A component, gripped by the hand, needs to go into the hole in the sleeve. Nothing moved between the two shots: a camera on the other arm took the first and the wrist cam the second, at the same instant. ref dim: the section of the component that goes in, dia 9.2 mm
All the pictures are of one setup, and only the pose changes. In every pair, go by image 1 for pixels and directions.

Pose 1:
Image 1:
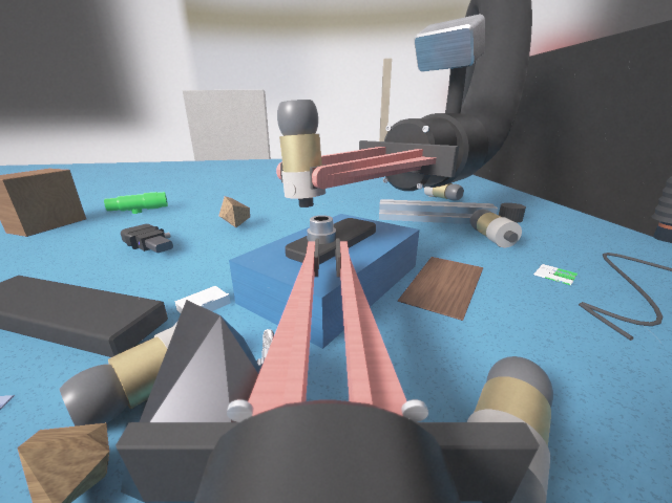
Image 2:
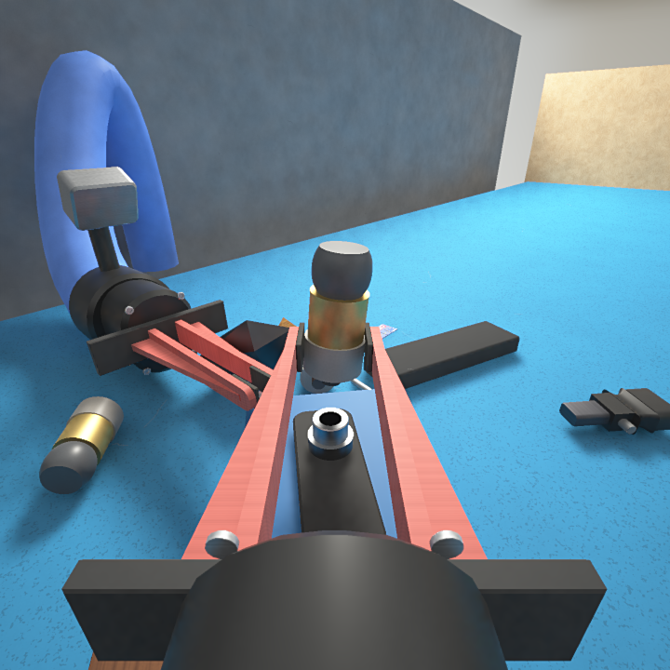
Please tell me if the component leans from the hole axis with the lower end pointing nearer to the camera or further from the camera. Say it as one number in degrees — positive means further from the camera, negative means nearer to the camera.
-4
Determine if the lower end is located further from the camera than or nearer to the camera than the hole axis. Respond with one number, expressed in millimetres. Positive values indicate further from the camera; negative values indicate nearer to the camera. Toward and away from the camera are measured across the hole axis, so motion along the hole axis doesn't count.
-8.0
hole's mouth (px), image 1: (321, 218)
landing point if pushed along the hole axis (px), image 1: (307, 222)

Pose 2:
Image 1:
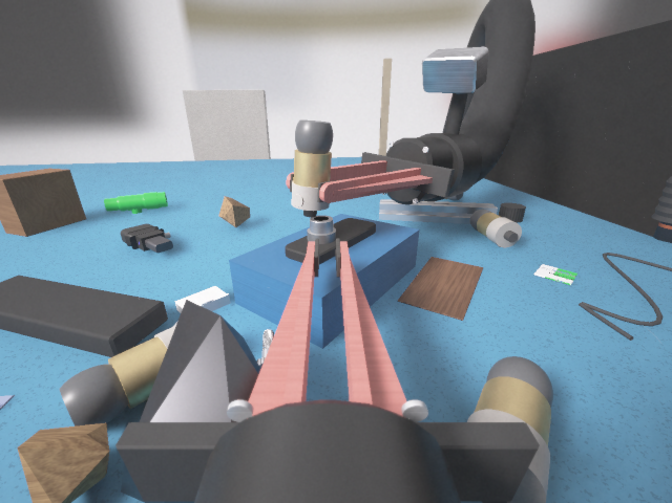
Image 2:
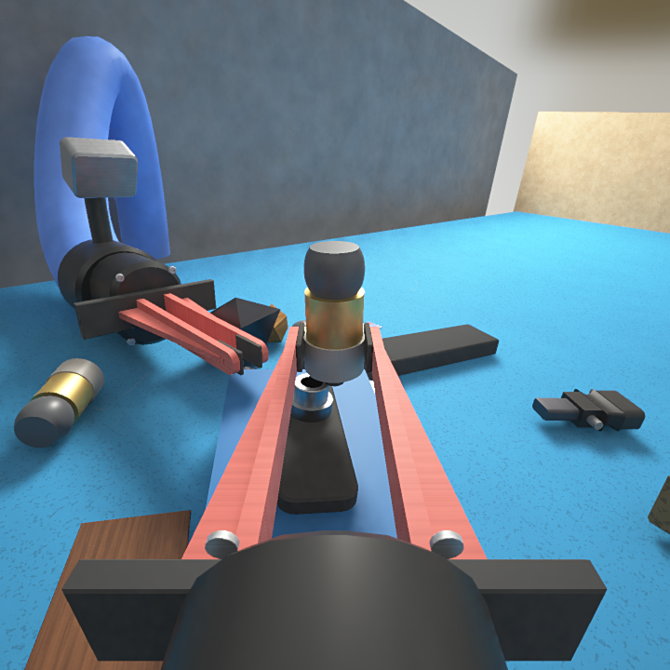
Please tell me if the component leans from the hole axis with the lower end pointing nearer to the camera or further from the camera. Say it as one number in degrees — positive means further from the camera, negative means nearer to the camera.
+2
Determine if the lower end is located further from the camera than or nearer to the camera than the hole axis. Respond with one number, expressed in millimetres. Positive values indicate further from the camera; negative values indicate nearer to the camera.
+6.5
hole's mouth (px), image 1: (321, 218)
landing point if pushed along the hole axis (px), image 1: (310, 215)

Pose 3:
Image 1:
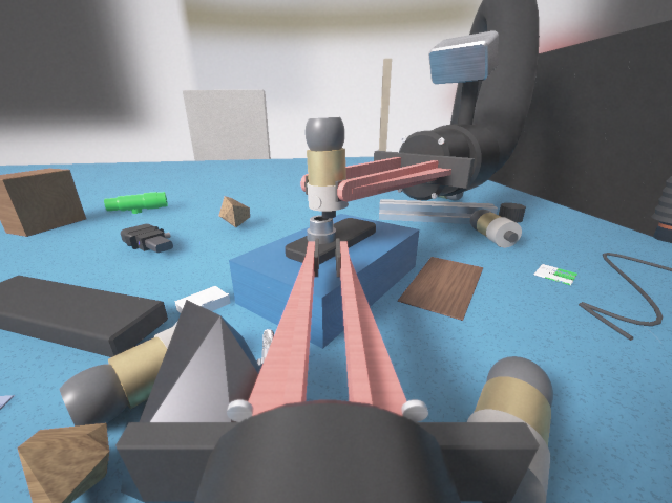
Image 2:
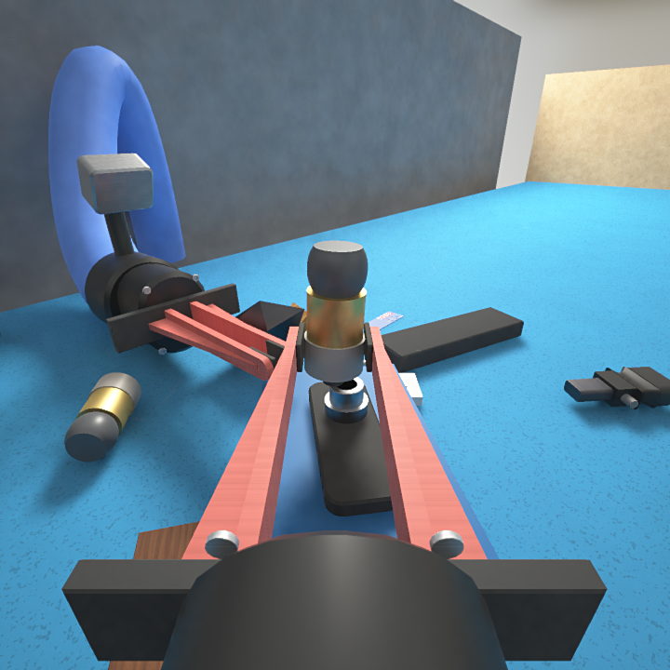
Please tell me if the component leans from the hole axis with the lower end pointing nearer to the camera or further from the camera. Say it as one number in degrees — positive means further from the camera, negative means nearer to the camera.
-1
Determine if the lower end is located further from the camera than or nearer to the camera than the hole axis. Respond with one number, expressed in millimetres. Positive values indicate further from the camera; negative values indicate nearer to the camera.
-3.4
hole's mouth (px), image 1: (321, 218)
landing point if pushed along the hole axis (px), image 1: (329, 220)

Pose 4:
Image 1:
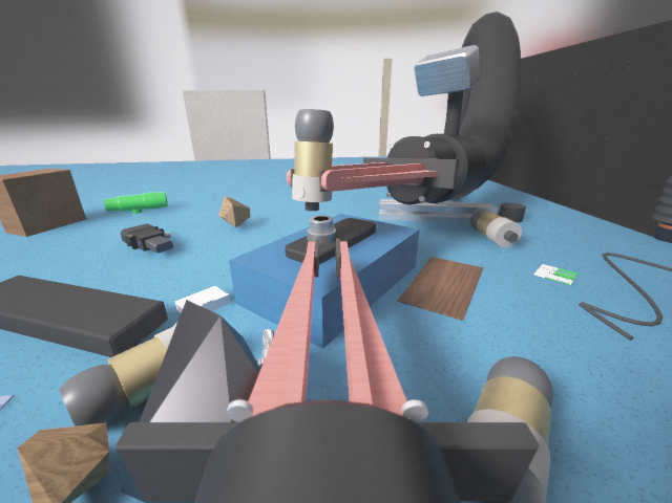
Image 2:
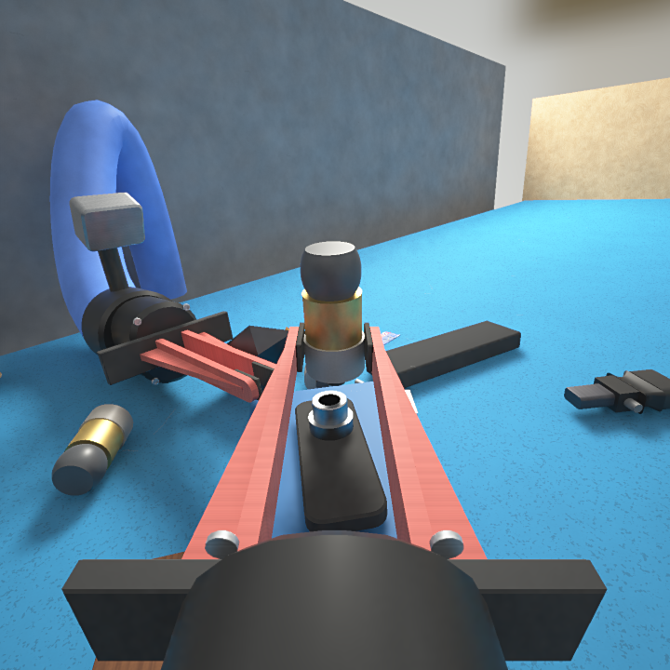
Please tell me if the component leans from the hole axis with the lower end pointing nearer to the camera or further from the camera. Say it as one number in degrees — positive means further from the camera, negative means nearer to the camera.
-5
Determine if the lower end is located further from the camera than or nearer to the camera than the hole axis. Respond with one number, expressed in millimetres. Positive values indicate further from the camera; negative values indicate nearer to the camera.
-1.0
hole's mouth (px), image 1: (321, 218)
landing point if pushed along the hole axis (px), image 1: (312, 219)

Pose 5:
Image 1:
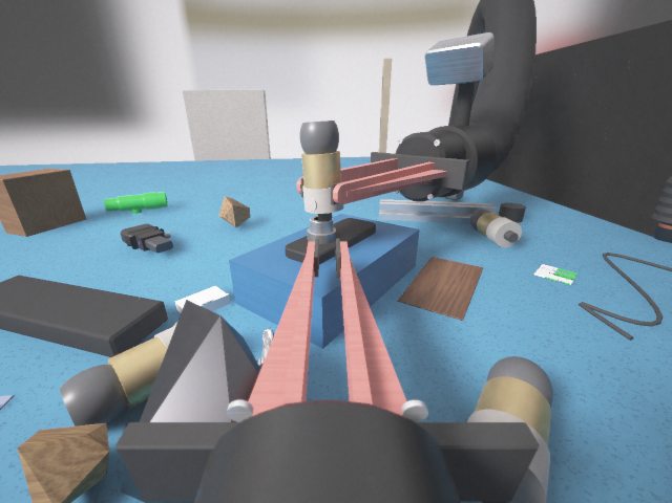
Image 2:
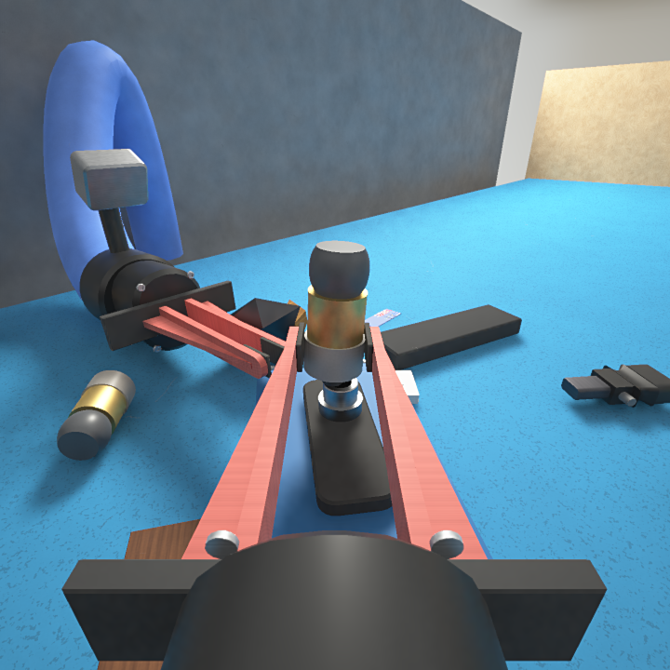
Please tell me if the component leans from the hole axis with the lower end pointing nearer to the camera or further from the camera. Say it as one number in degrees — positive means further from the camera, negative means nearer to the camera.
-2
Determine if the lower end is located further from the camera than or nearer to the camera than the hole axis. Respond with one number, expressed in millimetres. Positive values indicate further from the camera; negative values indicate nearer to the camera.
-2.7
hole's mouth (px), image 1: (321, 218)
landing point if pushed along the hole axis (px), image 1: (325, 219)

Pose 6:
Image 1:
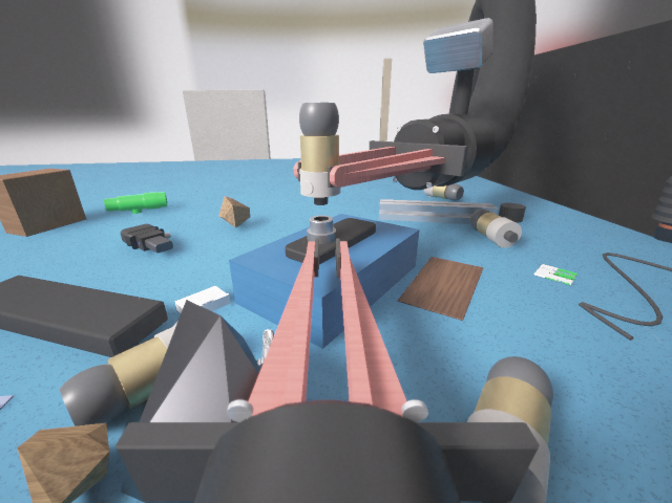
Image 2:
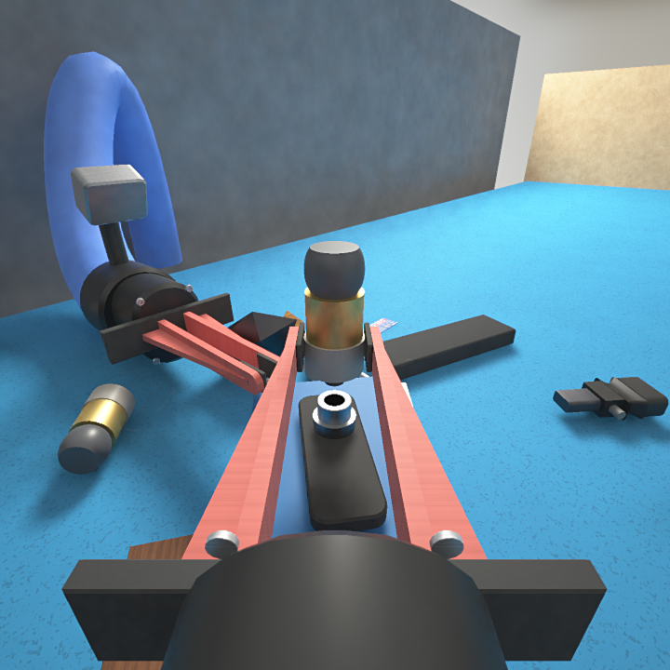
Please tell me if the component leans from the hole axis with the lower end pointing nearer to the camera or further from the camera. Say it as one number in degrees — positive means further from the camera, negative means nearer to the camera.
0
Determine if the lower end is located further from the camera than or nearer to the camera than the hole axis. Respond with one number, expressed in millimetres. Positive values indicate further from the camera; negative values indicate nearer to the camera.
0.0
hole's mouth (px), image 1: (321, 218)
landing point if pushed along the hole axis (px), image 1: (321, 218)
